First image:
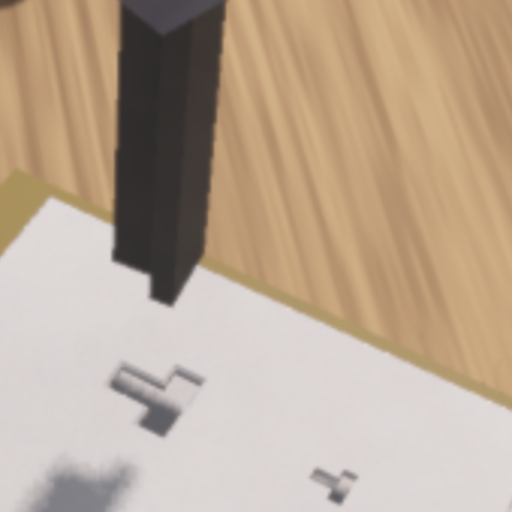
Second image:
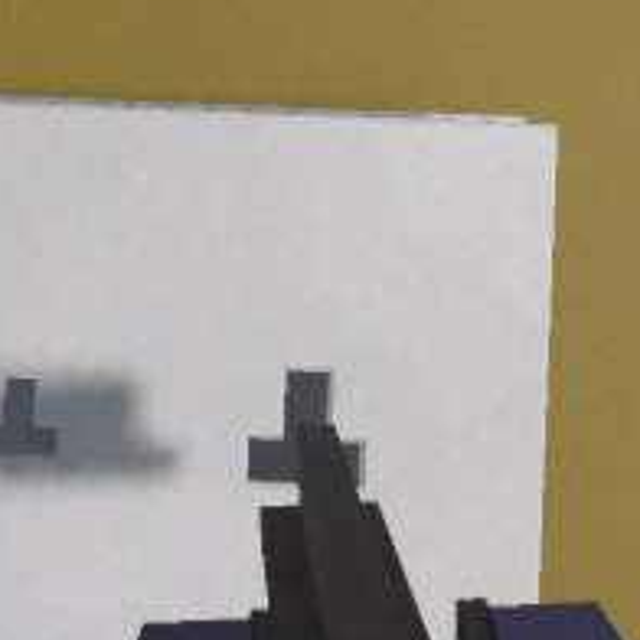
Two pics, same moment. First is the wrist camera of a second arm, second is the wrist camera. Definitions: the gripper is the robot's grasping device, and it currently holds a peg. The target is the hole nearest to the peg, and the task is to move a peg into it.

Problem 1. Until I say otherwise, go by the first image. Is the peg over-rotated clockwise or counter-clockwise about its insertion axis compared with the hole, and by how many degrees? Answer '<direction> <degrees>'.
counter-clockwise 5
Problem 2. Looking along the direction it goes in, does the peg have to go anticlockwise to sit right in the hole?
No
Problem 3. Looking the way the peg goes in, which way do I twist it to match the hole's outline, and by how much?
Clockwise, 5°
